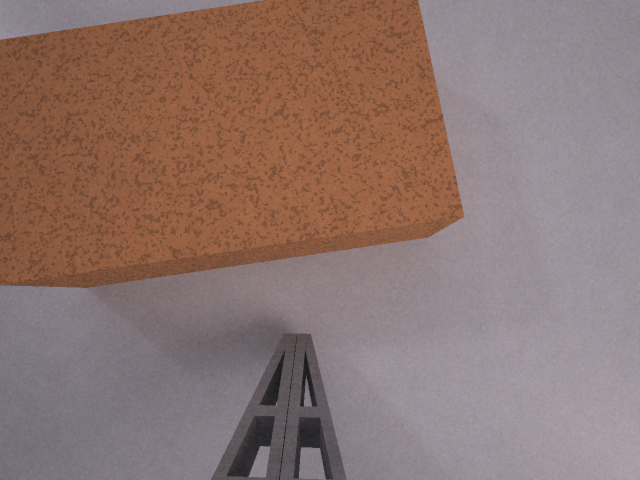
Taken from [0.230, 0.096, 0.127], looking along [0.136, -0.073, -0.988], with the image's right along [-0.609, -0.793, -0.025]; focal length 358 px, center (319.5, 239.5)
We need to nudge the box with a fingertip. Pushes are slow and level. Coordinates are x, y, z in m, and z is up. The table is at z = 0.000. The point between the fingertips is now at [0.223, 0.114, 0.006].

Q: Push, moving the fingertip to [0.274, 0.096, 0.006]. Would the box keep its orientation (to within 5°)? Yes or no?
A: Yes

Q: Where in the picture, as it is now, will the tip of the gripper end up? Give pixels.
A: [251, 194]

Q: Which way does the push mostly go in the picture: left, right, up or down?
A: up

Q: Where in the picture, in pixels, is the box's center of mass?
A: [233, 148]

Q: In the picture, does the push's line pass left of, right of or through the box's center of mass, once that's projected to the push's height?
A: Through it

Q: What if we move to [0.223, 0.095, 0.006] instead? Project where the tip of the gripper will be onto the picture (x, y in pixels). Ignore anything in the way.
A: [343, 309]

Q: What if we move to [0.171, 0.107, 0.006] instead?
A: [415, 471]

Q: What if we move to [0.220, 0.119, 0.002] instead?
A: [291, 359]
